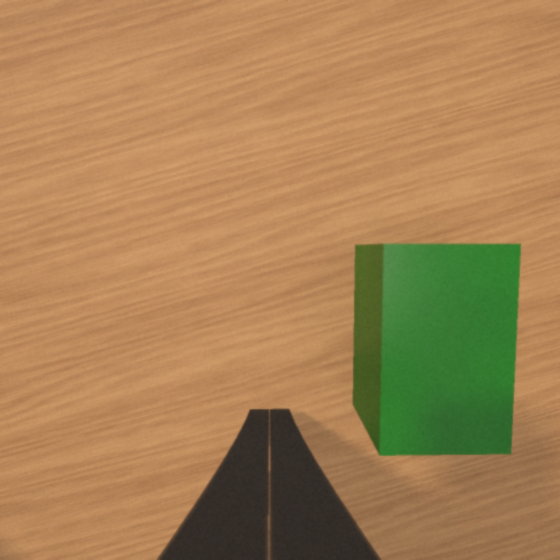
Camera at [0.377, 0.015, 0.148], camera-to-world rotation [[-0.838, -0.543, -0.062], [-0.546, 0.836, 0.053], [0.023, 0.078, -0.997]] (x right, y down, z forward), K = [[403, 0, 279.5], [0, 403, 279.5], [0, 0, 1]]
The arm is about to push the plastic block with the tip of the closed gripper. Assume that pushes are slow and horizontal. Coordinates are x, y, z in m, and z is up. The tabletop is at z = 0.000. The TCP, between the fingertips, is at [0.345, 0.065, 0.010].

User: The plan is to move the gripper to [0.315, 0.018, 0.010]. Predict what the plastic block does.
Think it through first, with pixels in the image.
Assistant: The push goes from [269, 415] to [413, 350].
In the image, it goes mostly right.
The center of mass is at [423, 336]. Projected to the push's height, it's at [413, 331].
The push's line passes below the center of mass.
Pushing right, below the center of mass, turns it counterclockwise.
Answer: It slides, and turns counterclockwise by about 20° (seen from above).
